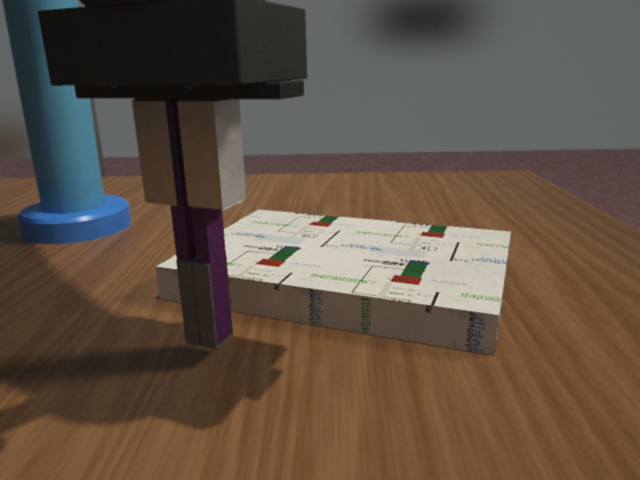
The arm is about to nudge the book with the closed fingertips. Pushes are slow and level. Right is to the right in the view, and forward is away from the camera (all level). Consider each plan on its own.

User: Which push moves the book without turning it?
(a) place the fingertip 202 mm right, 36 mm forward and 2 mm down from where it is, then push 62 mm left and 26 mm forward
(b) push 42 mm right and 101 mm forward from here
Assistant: (a)

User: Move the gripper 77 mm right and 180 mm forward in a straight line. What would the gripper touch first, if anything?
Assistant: The book

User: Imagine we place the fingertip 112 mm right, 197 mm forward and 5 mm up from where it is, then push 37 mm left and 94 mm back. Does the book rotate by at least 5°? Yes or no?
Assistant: No

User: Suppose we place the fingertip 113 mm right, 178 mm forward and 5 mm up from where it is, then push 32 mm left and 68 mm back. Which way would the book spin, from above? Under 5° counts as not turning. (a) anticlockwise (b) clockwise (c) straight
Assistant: c

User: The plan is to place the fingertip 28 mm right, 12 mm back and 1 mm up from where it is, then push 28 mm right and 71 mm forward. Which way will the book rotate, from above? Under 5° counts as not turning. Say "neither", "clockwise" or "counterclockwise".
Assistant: neither
